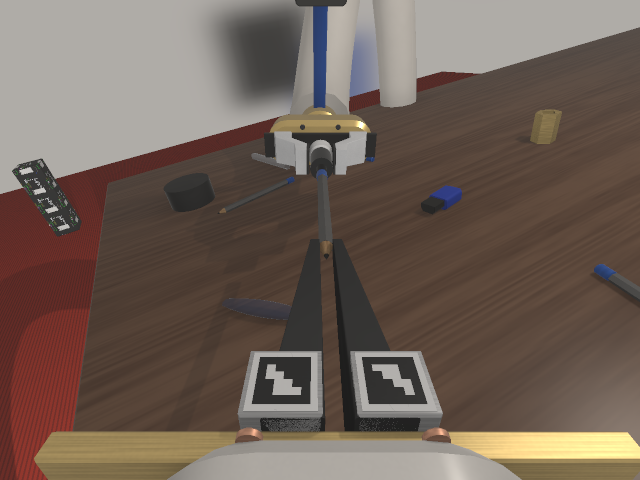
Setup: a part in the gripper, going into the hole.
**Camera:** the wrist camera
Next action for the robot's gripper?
It's lined up and straight, so push it straight in.
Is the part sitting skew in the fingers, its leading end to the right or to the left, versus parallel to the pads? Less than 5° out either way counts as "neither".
neither
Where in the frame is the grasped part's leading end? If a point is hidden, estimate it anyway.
(321, 173)
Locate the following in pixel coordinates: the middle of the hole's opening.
(321, 169)
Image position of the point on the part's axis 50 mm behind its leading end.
(323, 199)
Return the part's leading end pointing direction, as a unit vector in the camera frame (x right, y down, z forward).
[0.00, -0.49, 0.87]
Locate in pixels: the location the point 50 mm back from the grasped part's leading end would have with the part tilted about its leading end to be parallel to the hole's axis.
(323, 199)
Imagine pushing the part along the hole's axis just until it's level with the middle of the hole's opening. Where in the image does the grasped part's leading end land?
(321, 169)
